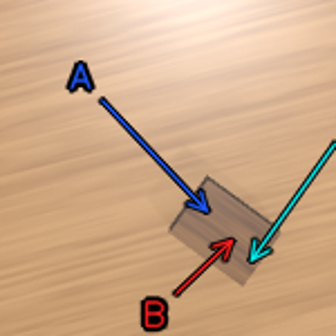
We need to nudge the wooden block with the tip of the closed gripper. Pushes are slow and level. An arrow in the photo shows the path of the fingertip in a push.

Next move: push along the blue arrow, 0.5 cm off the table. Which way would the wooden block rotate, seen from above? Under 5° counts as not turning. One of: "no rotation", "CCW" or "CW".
no rotation
